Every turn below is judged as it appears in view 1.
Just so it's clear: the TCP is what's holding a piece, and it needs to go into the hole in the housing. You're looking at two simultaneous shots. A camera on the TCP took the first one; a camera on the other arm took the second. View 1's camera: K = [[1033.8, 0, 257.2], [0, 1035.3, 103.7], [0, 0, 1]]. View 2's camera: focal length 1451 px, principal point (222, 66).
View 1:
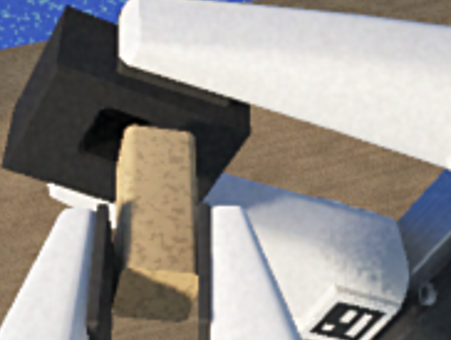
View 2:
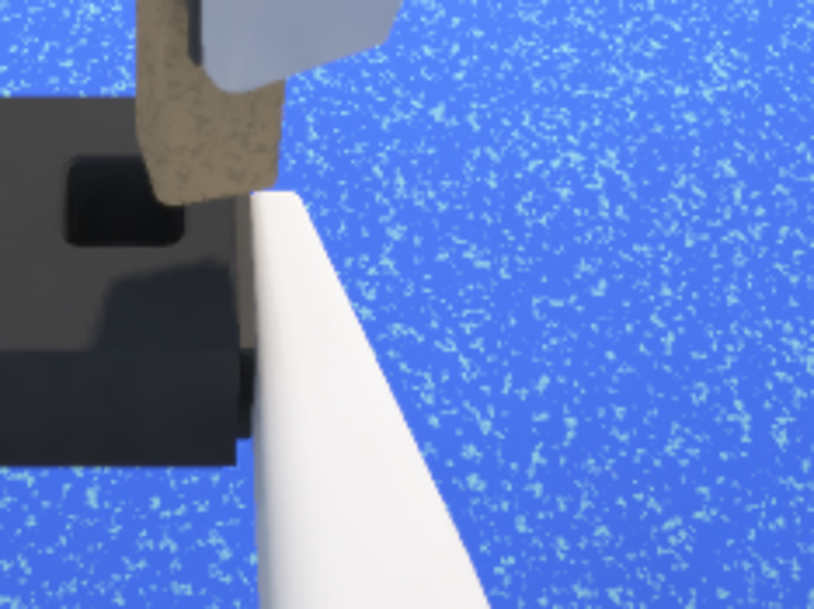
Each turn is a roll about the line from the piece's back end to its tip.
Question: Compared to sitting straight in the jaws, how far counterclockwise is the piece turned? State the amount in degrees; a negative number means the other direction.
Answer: -13
